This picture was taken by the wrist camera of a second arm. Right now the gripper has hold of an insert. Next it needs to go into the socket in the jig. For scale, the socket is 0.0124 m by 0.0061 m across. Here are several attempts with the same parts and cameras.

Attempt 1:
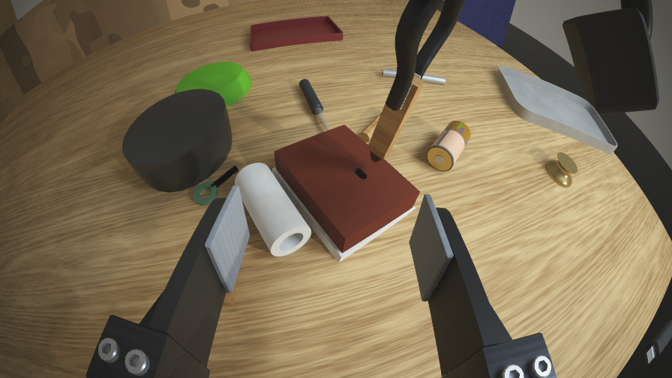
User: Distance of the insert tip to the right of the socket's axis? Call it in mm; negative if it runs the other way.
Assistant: 7.4

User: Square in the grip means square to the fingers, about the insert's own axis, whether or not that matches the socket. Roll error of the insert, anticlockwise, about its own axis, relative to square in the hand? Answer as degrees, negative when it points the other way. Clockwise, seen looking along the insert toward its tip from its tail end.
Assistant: 0

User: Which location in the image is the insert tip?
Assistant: (373, 160)

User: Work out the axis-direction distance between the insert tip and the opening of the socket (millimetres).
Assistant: 8.9

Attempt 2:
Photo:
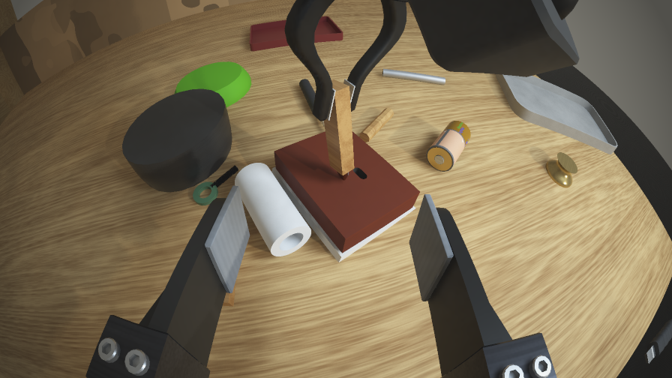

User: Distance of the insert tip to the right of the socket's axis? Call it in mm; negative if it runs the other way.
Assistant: -11.3

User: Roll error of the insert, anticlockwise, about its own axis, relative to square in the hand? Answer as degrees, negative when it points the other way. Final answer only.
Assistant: -1

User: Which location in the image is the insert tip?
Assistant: (343, 178)

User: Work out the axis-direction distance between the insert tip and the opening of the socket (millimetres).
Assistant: 0.5

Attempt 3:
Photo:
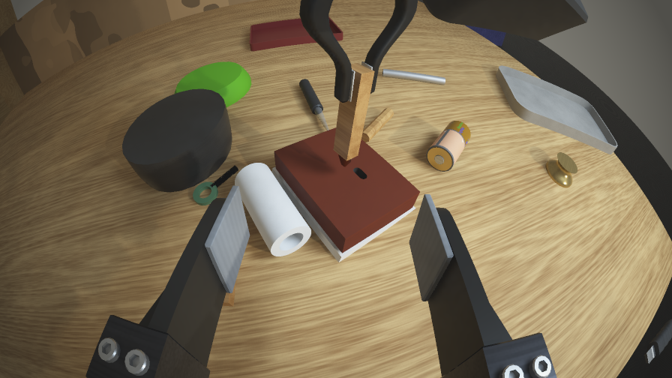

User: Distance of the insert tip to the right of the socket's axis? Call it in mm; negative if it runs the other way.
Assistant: -12.6

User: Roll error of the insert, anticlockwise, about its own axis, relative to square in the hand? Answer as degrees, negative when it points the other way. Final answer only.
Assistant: 4

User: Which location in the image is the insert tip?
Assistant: (343, 165)

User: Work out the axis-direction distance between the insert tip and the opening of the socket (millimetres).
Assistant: 8.3

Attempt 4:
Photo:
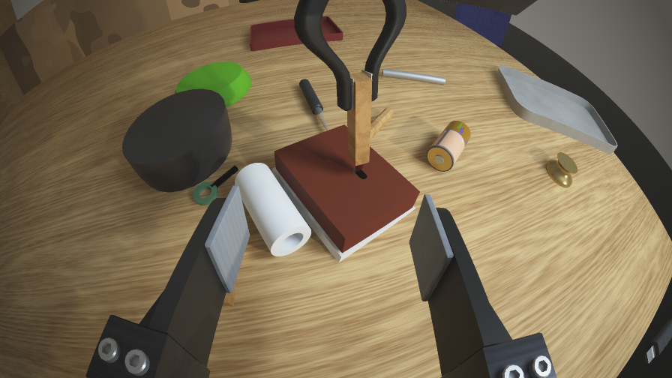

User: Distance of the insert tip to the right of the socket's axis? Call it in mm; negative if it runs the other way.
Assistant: -1.9

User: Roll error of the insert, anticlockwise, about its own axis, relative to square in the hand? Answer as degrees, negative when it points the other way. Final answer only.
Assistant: -16

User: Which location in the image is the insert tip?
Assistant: (358, 170)

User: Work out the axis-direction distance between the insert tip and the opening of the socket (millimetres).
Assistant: 2.1

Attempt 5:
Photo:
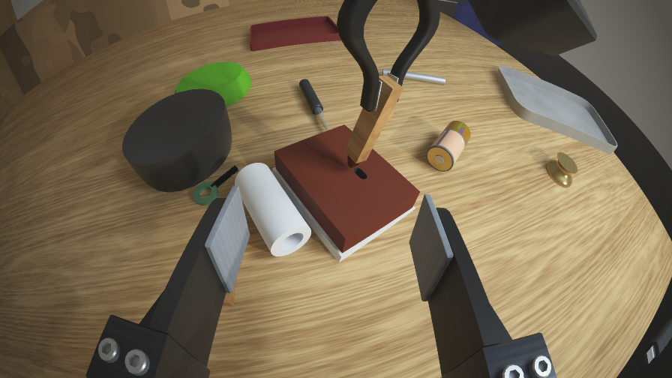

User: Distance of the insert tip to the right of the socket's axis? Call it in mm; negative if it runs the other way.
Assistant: -8.2

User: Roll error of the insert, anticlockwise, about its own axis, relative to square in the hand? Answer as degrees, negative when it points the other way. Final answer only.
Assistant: -1

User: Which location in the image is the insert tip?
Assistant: (350, 166)

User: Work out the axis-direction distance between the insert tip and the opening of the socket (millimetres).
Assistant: 3.0

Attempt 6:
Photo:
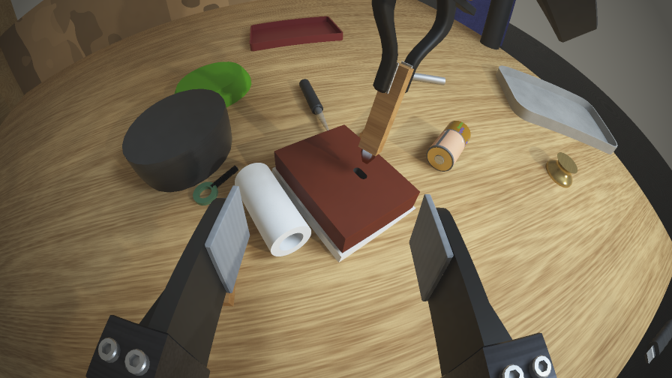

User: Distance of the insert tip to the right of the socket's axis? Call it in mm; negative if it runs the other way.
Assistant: 1.6

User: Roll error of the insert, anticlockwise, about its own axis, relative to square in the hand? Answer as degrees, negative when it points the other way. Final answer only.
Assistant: 18

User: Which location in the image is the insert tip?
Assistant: (364, 162)

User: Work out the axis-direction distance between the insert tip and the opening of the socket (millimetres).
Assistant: 11.8

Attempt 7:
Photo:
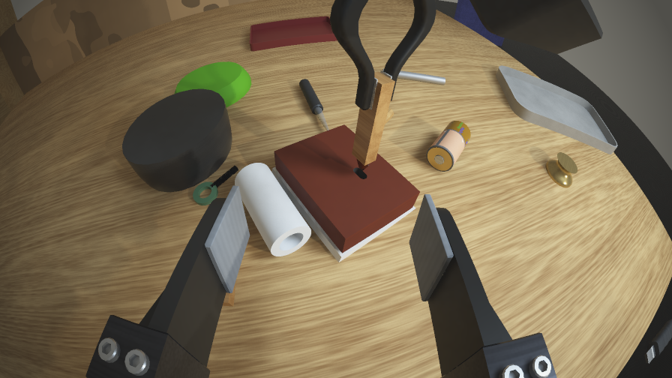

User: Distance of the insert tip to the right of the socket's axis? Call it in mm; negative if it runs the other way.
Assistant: 0.0

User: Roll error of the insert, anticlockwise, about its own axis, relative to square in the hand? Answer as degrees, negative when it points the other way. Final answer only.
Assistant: 0

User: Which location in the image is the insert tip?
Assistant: (361, 168)

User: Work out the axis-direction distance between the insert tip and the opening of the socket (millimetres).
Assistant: 4.9

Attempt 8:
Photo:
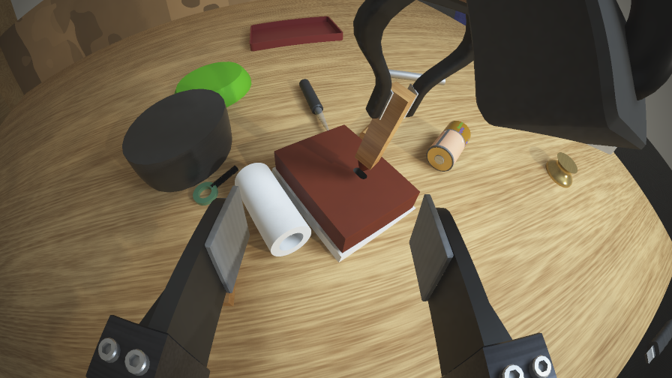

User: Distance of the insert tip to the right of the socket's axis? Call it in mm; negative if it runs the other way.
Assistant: 0.3

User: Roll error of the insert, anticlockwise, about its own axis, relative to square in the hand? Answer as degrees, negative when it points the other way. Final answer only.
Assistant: 32

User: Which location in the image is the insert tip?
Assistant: (361, 168)

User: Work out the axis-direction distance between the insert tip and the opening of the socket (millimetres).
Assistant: 6.4
